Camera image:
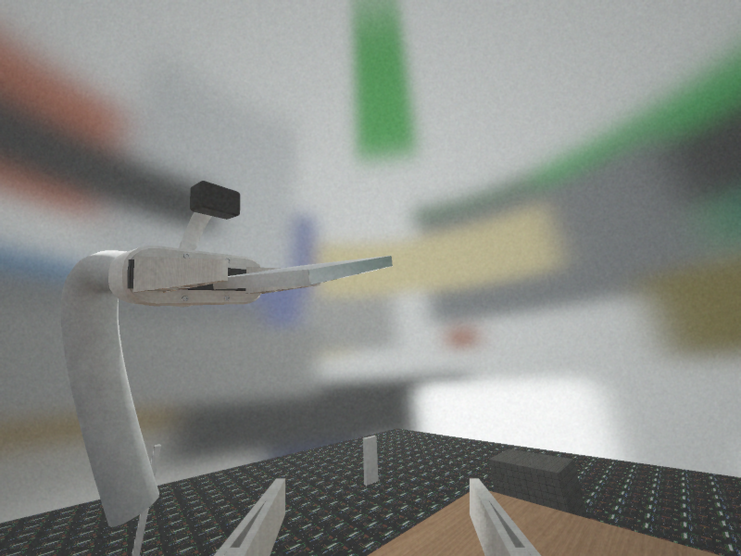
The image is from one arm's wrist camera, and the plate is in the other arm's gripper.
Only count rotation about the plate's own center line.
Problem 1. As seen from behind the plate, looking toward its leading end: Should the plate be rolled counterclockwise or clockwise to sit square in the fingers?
counterclockwise
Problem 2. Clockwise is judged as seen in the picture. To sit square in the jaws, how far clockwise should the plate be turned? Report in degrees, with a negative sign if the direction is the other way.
+13
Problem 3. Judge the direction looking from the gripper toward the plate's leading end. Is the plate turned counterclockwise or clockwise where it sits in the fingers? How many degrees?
clockwise, 13°
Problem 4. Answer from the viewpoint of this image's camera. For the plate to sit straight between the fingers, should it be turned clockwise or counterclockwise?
clockwise
